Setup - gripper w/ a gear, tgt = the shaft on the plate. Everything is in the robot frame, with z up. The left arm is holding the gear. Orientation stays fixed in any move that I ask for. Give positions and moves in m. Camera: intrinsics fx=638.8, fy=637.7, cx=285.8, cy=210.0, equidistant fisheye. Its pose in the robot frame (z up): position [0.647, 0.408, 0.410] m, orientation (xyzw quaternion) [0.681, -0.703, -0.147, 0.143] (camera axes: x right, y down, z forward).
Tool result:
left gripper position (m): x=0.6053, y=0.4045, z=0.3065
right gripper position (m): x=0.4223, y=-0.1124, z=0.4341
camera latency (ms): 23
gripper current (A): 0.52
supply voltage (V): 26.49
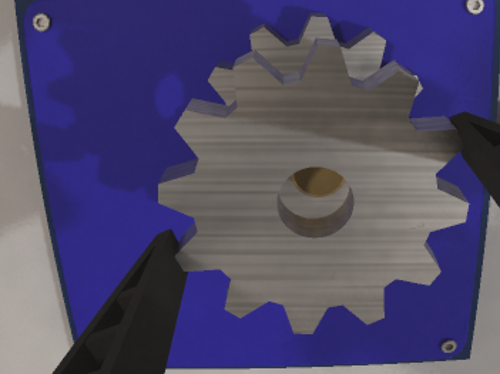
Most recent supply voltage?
26.49 V
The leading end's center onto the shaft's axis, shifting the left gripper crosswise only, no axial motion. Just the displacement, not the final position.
x=0.0002, y=-0.0013, z=0.0000
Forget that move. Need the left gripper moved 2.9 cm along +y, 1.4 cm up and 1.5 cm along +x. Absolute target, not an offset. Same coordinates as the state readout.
x=0.6203, y=0.4335, z=0.3205
